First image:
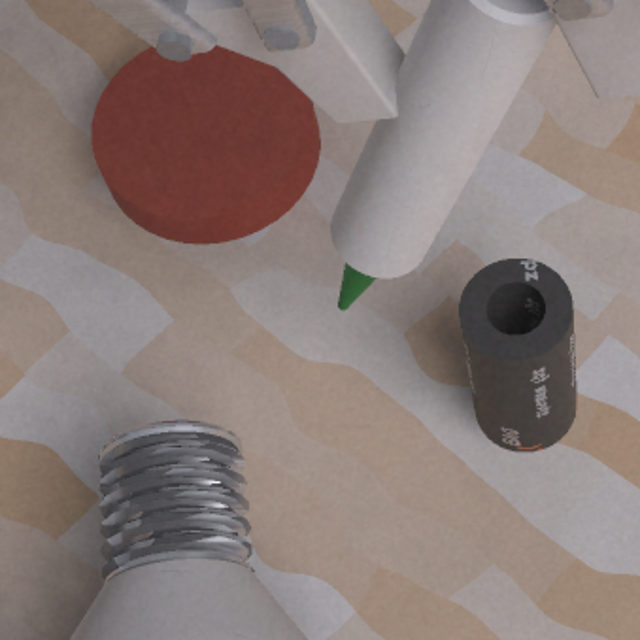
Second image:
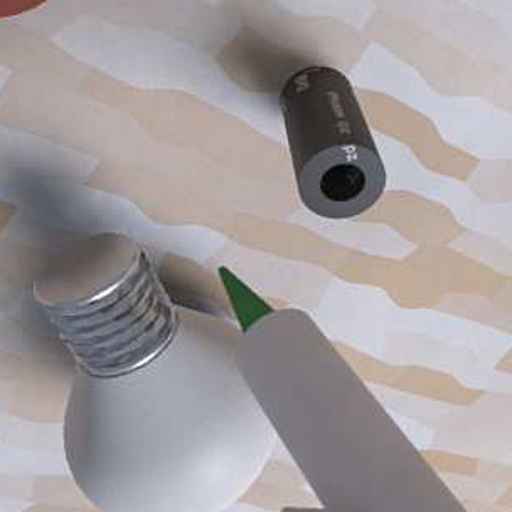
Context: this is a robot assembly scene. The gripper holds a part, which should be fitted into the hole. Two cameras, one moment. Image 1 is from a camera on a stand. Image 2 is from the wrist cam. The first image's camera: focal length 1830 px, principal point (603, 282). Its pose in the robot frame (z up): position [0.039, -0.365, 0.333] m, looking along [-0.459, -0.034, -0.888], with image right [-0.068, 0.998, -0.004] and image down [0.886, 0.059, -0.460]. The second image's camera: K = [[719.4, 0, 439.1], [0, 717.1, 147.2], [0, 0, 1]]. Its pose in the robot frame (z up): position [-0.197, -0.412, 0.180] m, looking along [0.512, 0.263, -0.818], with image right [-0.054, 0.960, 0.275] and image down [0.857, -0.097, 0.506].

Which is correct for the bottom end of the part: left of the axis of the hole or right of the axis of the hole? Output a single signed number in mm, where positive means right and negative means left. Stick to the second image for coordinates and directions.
-28

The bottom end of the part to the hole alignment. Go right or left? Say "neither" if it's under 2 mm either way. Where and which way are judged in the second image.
Right

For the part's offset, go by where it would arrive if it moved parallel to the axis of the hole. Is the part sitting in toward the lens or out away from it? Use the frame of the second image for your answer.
out

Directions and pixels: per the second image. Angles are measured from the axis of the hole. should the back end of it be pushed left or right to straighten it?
left

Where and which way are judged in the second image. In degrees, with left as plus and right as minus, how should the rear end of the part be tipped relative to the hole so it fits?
+20°

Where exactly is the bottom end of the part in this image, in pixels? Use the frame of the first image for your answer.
(342, 306)

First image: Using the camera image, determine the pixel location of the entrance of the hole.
(515, 308)

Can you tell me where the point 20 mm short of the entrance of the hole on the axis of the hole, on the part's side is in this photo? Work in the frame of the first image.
(510, 255)

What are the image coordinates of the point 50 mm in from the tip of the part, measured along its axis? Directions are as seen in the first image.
(418, 157)

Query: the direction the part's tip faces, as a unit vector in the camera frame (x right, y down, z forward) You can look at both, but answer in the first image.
[-0.34, 0.45, 0.83]

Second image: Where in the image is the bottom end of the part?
(222, 269)

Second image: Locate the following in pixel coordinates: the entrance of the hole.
(342, 182)

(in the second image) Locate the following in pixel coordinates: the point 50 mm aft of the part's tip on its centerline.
(339, 433)

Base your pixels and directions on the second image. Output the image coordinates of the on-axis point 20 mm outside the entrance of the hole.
(358, 235)

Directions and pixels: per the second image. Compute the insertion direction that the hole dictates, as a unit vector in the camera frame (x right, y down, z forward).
[-0.27, -0.51, 0.82]

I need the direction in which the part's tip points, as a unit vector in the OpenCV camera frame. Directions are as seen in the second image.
[-0.59, -0.41, 0.70]

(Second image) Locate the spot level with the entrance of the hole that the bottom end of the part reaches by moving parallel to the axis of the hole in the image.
(220, 228)

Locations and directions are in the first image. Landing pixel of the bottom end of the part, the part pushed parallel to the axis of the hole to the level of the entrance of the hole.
(353, 343)

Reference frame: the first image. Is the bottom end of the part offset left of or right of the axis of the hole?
Left

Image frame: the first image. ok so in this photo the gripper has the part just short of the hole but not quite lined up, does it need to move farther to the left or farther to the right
farther to the right
